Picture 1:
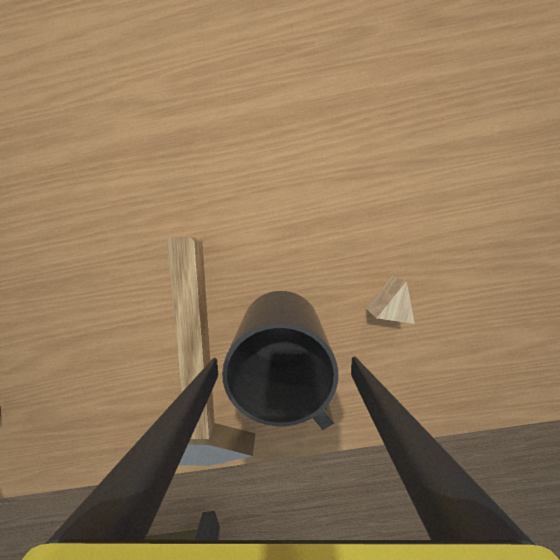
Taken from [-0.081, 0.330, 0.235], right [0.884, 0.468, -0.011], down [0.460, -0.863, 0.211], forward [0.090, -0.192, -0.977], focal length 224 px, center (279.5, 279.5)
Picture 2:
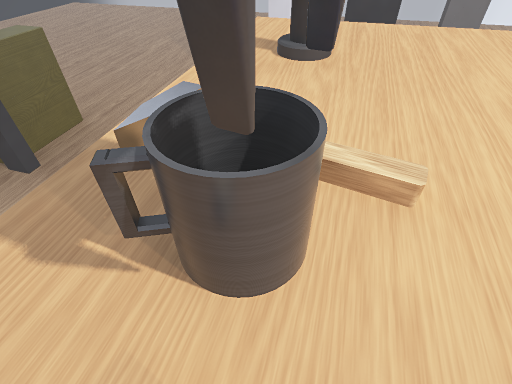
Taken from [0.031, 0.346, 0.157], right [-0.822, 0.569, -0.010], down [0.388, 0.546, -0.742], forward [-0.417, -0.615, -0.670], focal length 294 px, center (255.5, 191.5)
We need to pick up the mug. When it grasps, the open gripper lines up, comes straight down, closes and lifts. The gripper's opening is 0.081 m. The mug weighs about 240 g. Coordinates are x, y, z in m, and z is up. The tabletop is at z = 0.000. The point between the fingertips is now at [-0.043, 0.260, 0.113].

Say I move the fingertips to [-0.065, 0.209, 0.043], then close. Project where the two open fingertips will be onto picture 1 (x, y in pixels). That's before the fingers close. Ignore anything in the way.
[194, 355] and [280, 354]

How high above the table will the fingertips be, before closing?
0.043 m

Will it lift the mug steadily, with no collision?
Yes.

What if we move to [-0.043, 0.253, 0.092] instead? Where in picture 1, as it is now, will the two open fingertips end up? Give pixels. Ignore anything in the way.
[222, 355] and [337, 354]

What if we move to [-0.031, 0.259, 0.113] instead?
[235, 375] and [367, 374]

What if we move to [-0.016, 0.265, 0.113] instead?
[260, 378] and [392, 377]

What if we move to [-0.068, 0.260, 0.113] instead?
[180, 348] and [315, 347]
